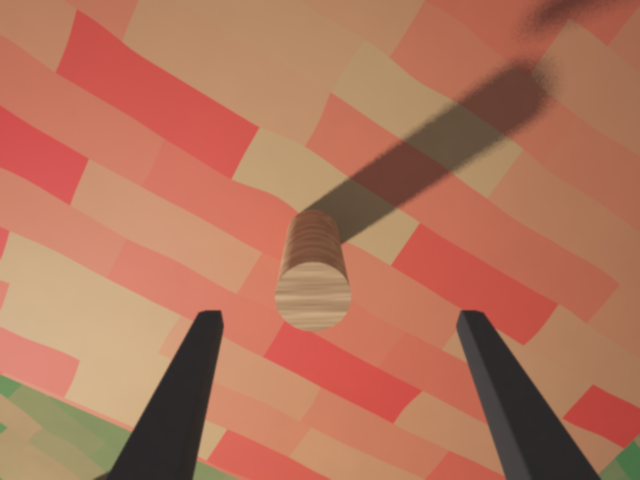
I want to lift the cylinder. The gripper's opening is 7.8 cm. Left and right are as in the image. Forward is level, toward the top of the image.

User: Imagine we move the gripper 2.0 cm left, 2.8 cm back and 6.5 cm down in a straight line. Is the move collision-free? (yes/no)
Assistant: yes
